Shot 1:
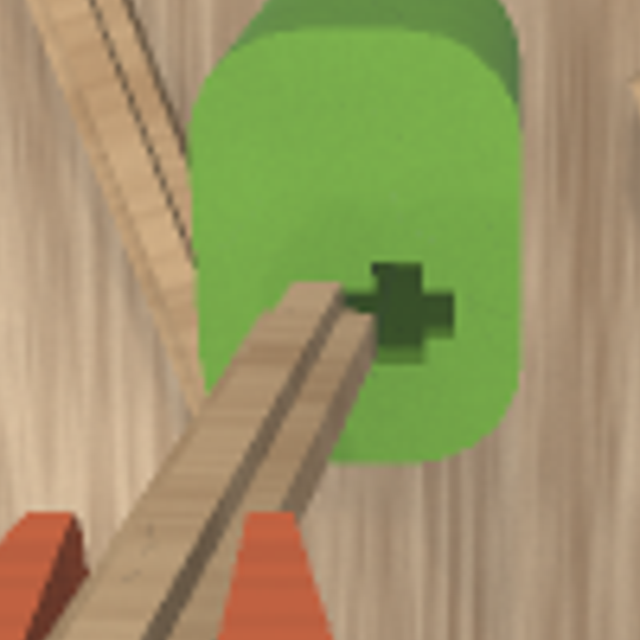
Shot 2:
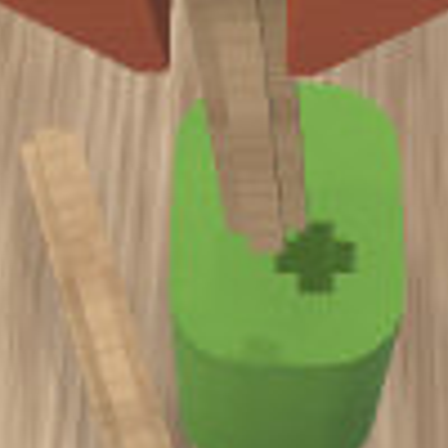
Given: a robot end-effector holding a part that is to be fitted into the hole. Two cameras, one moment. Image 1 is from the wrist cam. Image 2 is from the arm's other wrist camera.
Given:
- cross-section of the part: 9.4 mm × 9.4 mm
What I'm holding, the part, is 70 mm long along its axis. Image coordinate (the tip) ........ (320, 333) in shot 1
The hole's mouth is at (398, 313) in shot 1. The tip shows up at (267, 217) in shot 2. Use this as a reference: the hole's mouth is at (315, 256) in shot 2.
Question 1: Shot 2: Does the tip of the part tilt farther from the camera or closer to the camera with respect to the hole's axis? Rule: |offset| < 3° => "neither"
neither
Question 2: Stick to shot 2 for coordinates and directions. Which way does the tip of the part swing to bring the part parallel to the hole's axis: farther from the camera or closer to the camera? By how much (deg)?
0°
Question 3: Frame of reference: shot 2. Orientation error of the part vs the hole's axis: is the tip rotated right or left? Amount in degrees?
right, 5°
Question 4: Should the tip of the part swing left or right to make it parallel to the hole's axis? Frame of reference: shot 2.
left
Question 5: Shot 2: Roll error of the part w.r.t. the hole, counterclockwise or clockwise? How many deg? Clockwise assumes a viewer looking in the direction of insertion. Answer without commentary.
0°
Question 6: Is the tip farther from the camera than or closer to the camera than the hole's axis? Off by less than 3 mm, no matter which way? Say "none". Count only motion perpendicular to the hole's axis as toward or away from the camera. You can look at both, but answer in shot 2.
none
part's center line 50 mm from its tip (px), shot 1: (175, 594)
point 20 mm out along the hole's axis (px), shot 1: (384, 391)
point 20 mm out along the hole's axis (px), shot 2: (325, 177)
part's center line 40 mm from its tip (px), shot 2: (242, 24)
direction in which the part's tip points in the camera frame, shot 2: [0.05, 0.45, 0.89]
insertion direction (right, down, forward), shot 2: [-0.03, 0.45, 0.89]
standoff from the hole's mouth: 8 mm
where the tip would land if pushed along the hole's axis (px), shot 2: (265, 248)
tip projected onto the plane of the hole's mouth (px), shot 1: (328, 303)
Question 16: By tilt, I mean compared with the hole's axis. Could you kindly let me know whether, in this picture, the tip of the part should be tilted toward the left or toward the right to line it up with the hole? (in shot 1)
The tip should be tilted toward the left.
